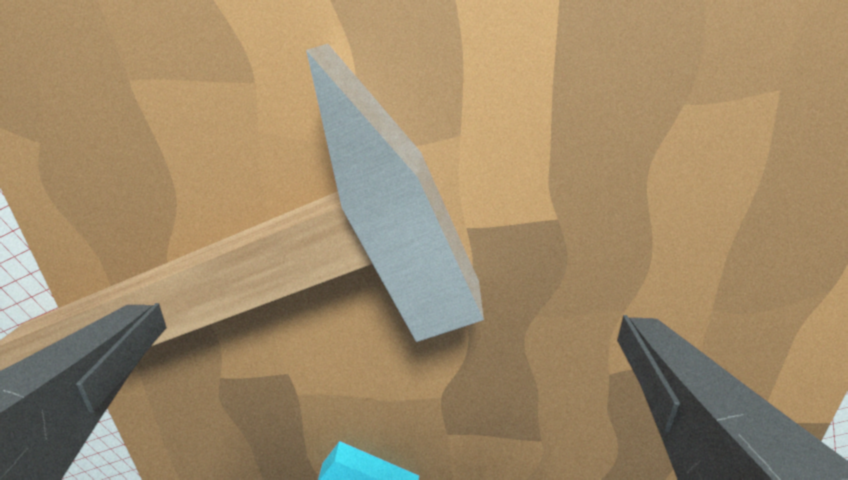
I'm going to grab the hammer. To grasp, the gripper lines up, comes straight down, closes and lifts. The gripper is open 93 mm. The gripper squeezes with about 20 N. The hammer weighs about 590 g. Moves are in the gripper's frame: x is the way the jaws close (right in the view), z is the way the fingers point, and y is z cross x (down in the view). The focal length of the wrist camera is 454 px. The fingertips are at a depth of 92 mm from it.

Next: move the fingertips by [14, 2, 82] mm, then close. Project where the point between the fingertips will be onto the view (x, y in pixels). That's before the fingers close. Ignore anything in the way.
[451, 188]

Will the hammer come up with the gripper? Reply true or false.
true
